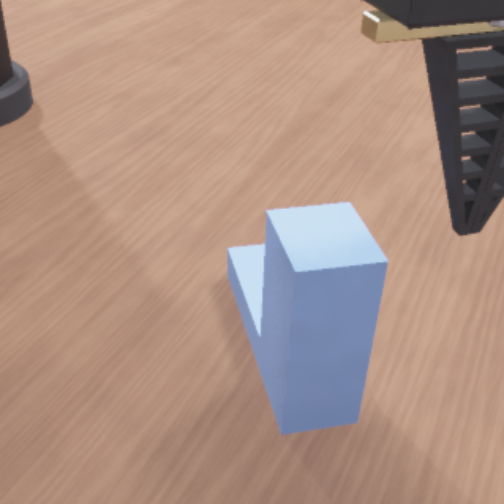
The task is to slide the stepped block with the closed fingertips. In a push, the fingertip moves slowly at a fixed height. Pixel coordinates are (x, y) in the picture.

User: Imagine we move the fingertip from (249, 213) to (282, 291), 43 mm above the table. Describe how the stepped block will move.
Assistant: It slides, and turns counterclockwise by about 5° (seen from above).
